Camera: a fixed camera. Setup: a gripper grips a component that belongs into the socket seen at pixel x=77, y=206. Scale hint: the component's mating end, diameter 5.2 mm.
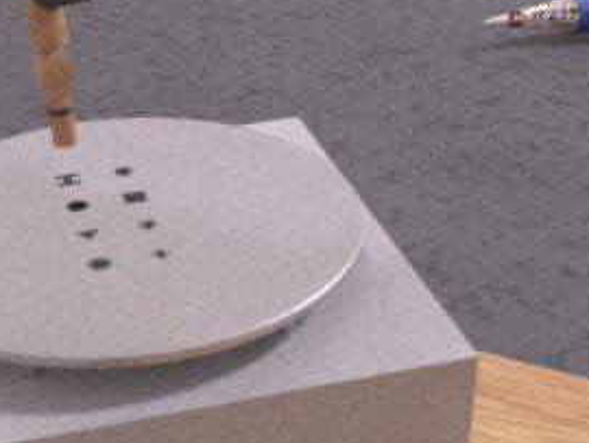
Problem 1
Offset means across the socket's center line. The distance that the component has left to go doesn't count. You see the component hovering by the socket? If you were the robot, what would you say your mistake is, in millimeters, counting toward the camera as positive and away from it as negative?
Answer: +20.6 mm
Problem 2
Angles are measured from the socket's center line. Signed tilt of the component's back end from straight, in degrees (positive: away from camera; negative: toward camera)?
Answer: +4°
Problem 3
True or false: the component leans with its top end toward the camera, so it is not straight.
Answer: False
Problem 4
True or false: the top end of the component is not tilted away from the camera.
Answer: False
